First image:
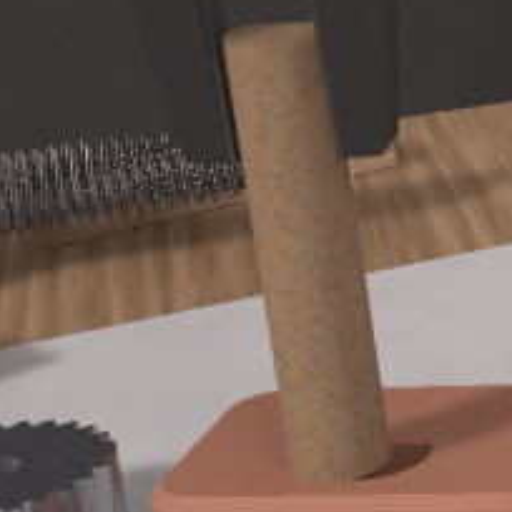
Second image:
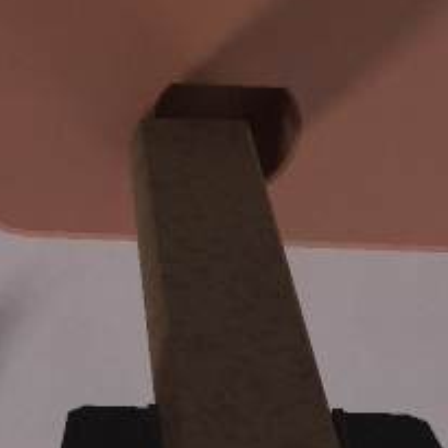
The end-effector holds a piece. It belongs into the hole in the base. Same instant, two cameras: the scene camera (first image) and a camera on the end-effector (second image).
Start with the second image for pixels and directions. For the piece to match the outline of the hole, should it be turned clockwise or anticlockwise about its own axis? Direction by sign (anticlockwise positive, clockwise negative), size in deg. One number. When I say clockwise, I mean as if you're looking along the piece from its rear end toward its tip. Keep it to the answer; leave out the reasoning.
-1
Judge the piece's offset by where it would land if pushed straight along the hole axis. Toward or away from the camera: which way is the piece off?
Away from the camera
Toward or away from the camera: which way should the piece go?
Toward the camera
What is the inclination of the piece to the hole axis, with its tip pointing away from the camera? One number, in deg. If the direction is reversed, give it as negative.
-3
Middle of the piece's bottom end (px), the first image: x=341, y=460
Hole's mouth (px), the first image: x=372, y=455
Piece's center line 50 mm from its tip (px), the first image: x=293, y=144
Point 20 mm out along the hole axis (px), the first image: x=355, y=330
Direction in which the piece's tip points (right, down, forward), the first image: [0.08, 0.95, 0.29]
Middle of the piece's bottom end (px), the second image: x=190, y=151
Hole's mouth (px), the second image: x=225, y=129
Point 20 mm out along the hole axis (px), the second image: x=246, y=208
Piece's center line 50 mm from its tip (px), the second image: x=244, y=429
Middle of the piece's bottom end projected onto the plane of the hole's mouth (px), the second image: x=190, y=149
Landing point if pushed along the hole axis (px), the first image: x=341, y=463
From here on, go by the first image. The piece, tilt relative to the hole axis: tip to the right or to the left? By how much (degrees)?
Right, 1 degree
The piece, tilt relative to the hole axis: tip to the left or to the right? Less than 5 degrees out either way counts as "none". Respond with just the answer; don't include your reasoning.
none
